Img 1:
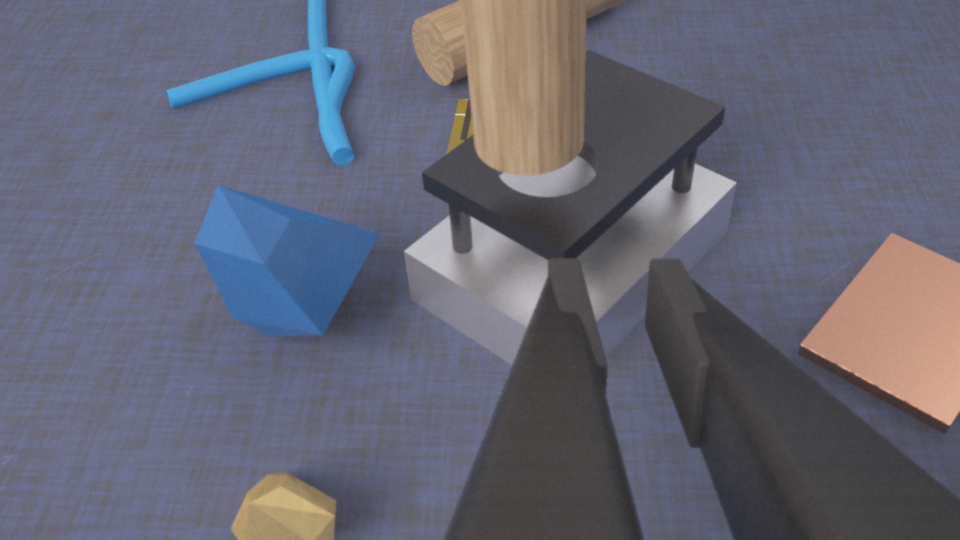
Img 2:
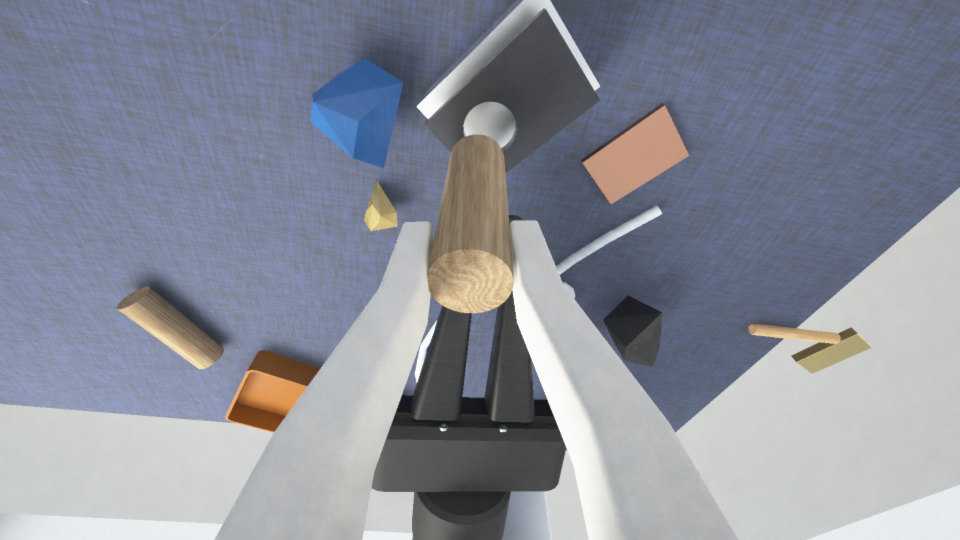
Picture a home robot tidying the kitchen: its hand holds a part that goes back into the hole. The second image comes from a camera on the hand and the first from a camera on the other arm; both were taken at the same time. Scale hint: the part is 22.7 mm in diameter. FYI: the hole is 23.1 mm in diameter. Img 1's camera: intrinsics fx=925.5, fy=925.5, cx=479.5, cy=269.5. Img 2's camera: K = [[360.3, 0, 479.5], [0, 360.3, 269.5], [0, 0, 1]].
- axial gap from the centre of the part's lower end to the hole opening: 13.7 mm
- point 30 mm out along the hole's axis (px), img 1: [548, 46]
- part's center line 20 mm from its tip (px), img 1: [525, 57]
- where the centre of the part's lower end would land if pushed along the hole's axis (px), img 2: [477, 148]
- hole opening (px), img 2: [489, 130]

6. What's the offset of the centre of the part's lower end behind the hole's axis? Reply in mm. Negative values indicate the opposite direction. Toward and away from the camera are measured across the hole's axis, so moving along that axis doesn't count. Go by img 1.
-9.1

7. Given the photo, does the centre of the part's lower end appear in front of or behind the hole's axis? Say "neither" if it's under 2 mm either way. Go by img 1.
in front
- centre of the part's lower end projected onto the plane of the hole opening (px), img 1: [529, 189]
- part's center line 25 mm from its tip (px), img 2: [475, 190]
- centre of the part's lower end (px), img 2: [477, 161]
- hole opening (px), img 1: [546, 162]
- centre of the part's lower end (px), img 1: [528, 139]
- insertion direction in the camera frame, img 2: [-0.01, -0.65, 0.76]
